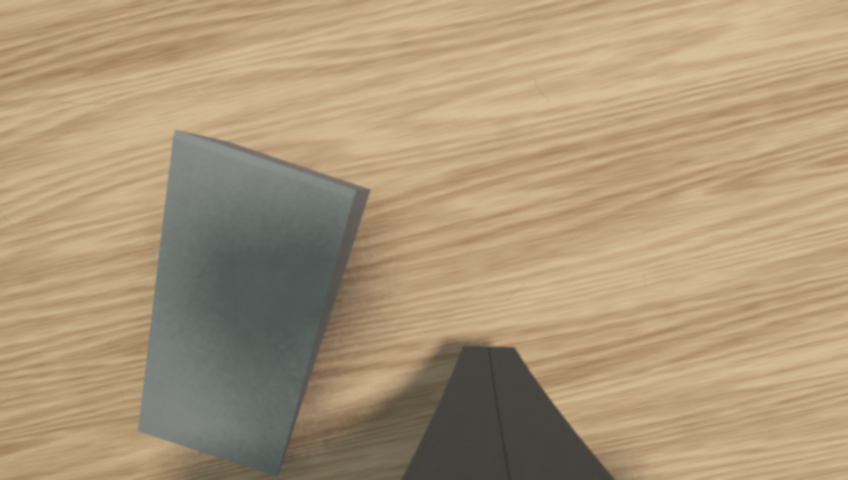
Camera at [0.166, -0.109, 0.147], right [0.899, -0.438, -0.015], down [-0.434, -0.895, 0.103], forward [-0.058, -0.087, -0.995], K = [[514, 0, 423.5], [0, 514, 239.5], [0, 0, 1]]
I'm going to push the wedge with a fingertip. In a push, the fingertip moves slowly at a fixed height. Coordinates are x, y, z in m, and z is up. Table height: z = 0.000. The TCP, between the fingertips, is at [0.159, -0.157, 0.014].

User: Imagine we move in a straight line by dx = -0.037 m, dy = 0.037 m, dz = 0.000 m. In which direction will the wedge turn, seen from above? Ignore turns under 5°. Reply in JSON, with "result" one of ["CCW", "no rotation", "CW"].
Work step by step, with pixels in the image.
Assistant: The push goes from [486, 361] to [300, 297].
In the image, it goes mostly left.
The center of mass is at [254, 278]. Projected to the push's height, it's at [249, 281].
The push's line passes through the center of mass.
Pushing left, through the center of mass, slides it with almost no turn.
Answer: {"result": "no rotation"}

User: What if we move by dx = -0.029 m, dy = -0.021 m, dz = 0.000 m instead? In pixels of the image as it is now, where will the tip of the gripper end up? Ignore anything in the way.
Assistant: [423, 471]

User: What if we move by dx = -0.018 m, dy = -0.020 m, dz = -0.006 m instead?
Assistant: [459, 443]
